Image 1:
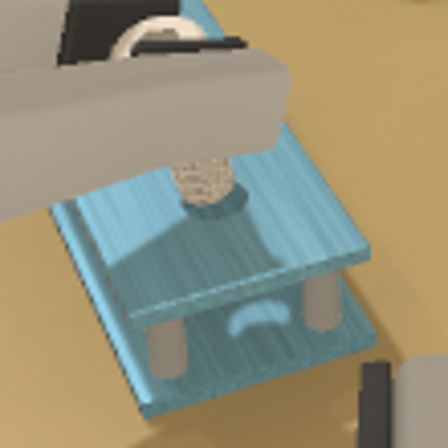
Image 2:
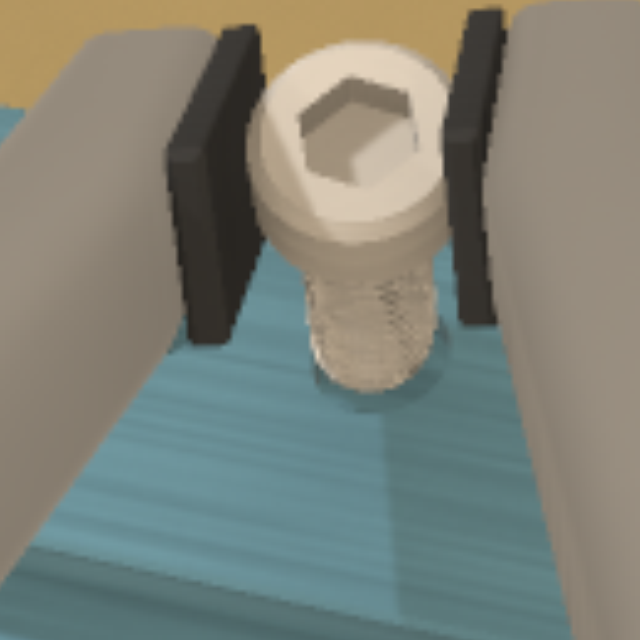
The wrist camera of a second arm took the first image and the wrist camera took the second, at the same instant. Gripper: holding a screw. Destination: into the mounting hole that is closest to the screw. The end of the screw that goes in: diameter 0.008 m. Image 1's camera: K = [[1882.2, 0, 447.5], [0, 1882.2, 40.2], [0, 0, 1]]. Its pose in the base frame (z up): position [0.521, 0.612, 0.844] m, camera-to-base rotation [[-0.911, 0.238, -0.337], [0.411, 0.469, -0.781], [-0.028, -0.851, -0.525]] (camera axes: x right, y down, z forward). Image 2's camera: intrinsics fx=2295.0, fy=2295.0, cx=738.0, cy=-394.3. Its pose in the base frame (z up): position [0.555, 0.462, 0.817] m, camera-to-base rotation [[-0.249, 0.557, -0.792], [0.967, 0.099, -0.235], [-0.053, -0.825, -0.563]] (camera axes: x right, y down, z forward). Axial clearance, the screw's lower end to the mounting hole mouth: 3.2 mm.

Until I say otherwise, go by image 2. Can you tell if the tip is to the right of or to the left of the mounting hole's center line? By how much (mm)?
left, 0.3 mm
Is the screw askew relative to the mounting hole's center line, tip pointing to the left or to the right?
left
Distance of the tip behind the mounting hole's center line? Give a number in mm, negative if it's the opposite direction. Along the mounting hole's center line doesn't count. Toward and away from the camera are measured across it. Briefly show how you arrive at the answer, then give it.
Image 2: tip at (373, 335), mounting hole at (381, 354)
Image 1: tip at (206, 183), mounting hole at (214, 199)
Let g be the gap along the axis, d the offset away from image 2's camera, and s the offset to the right in image 2
s ≈ -0.3 mm
In image 2 it looks 1.3 mm out along the axis: 0.63 g + 0.78 d = 1.3
In image 1 it looks -0.8 mm across the axis (right is positive): 0.69 d + 0.72 s = -0.8
Solving: g = 3.1 mm, d = -0.8 mm
=> -0.8
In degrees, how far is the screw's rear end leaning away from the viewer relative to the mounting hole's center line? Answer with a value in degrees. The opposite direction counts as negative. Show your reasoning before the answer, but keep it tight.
Tip at (373, 335)
20 mm back along its center line: (363, 191)
If it were straight, that would be at (325, 118)
The difference has a component of 70.7 px toward the viewer
At about 12.51 px/mm, that's 70.7 / 12.51 = 5.7 mm
Its rear end leans asin(5.7 / 20) = 17° that way, so its tip points away from the viewer
=> -17
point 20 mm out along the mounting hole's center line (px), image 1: (200, 75)
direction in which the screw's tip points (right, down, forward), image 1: [0.14, 0.67, 0.73]
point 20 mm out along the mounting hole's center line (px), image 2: (335, 143)
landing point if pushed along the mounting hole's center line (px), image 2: (380, 366)
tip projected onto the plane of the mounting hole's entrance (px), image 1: (209, 202)
